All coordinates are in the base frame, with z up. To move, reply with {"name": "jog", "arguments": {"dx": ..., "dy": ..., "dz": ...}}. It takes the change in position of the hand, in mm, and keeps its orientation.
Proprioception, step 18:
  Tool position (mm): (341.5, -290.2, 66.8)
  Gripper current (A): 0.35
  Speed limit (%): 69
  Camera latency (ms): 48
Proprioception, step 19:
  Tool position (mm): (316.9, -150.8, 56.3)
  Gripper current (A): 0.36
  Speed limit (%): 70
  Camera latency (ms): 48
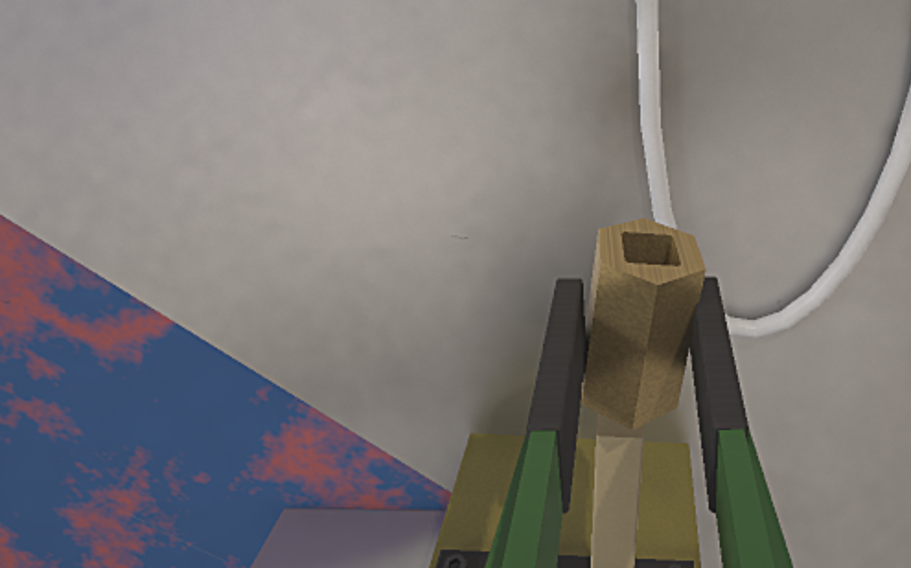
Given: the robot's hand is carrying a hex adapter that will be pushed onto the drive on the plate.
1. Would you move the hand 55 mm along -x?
{"name": "jog", "arguments": {"dx": -55.0, "dy": 0.0, "dz": 0.0}}

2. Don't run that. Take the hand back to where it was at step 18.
{"name": "jog", "arguments": {"dx": 24.6, "dy": -139.4, "dz": 10.5}}
